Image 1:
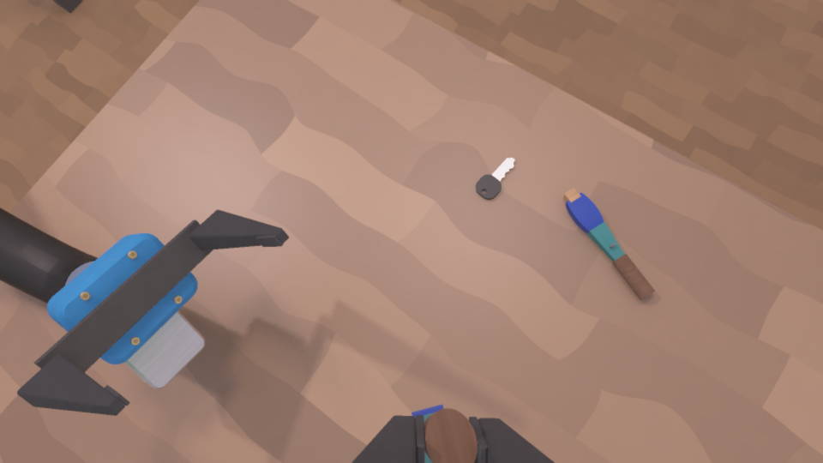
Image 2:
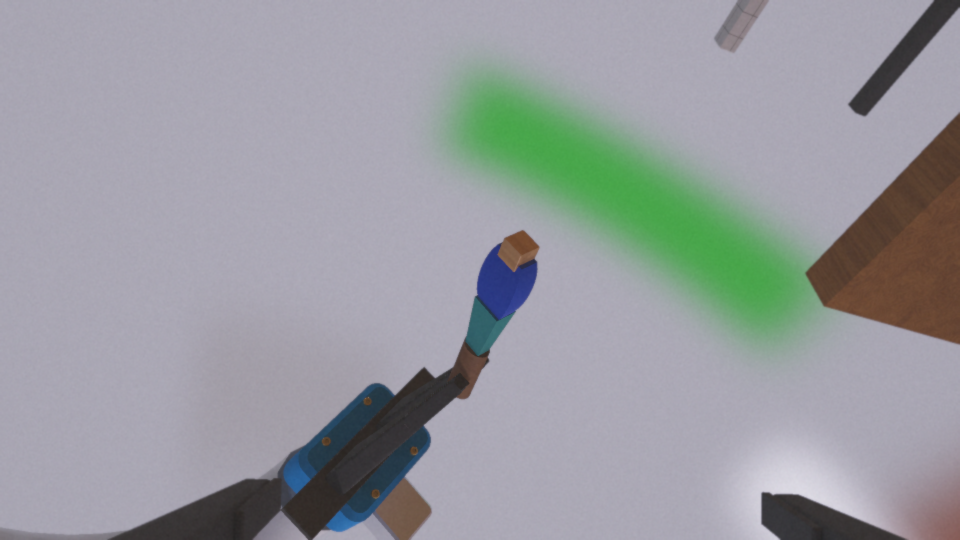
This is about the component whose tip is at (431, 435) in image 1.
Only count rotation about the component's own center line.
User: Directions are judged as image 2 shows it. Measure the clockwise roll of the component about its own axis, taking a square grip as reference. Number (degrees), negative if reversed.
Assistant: 15.9
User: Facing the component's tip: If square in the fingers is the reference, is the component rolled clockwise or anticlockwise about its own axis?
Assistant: Clockwise
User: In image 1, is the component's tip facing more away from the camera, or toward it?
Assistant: Away
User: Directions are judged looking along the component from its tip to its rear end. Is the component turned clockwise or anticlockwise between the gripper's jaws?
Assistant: Clockwise
